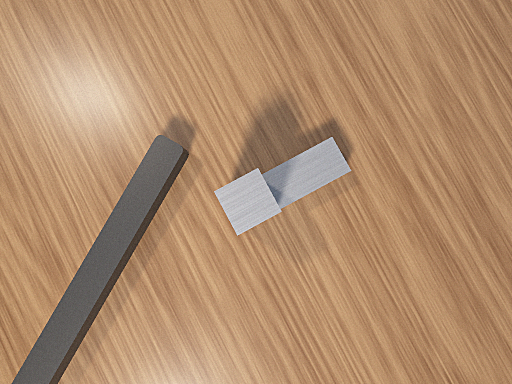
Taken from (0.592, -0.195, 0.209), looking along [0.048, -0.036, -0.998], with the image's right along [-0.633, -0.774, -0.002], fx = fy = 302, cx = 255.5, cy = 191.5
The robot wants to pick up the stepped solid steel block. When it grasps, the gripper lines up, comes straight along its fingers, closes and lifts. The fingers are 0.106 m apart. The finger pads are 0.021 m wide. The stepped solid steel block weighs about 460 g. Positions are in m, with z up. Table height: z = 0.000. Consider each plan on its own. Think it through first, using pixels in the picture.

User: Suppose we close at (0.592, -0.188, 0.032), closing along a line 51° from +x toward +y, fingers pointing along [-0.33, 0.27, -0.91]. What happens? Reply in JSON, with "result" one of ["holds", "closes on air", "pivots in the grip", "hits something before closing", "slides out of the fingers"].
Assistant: Open fingertips: (156, 217) and (337, 216)
Their height above the table: 0.032 m
Way in: clear.
The fingers overlap it by 0.033 m from their tips.
Width at the pads: 0.033 m
Once gripped, the pads press on it head-on.
Weight: about 460 g
Center of mass: (271, 191)
The pads can hold that.
Answer: {"result": "holds"}

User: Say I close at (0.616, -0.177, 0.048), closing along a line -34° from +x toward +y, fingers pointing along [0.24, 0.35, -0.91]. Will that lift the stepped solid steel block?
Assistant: Open fingertips: (193, 98) and (210, 296)
Their height above the table: 0.048 m
Way in: clear.
The fingers overlap it by 0.015 m from their tips.
They meet a corner or a slope.
That's too steep for friction to hold.
Answer: No.
